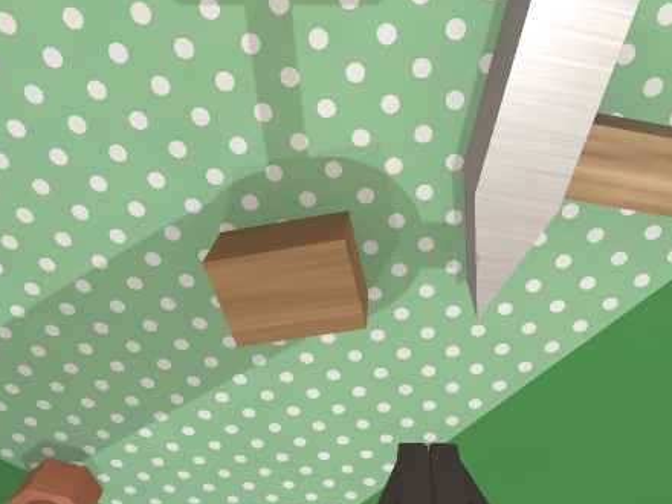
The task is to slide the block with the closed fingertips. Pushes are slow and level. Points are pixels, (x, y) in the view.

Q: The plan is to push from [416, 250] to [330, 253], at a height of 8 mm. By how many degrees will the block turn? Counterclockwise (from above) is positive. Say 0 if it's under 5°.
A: 6
